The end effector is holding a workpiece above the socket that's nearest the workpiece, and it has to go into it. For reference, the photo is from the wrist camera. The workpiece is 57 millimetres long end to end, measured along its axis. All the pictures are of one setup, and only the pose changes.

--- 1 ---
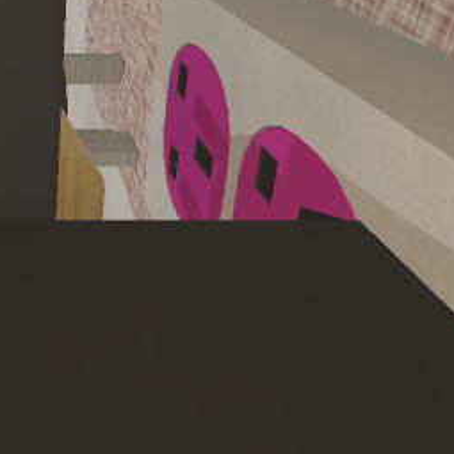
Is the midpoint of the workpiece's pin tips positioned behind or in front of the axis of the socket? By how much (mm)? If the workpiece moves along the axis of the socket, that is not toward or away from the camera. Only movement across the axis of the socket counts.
behind, 4.8 mm
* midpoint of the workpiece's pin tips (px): (126, 129)
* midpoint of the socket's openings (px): (191, 141)

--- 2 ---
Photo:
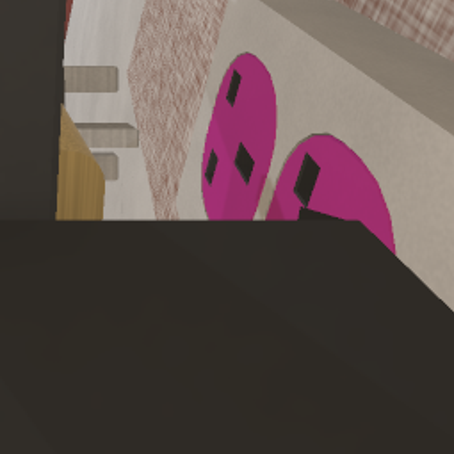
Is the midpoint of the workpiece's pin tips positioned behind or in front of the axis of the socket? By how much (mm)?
in front, 0.1 mm
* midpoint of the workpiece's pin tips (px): (126, 129)
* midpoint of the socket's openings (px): (233, 146)

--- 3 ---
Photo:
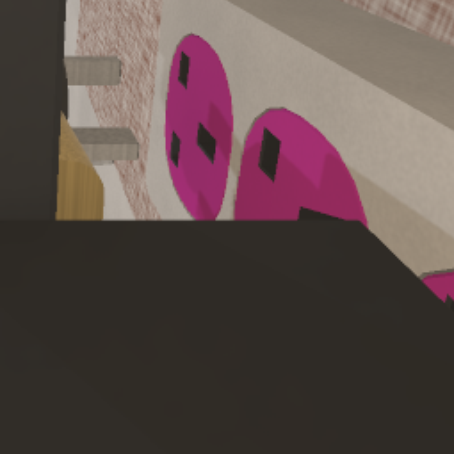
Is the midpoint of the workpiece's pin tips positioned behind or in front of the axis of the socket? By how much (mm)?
in front, 0.1 mm
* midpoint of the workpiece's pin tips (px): (126, 128)
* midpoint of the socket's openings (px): (193, 127)

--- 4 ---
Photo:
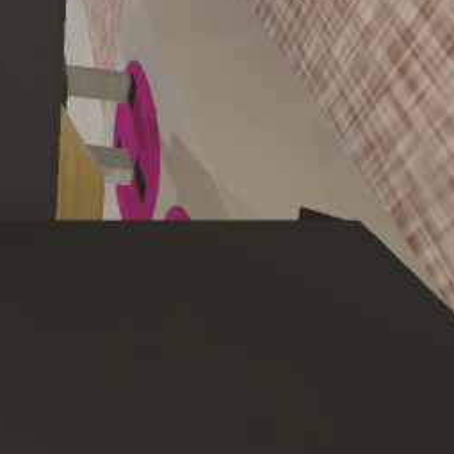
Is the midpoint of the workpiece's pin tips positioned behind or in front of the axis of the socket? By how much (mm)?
in front, 2.0 mm
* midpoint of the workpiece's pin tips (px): (125, 148)
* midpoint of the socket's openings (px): (132, 153)
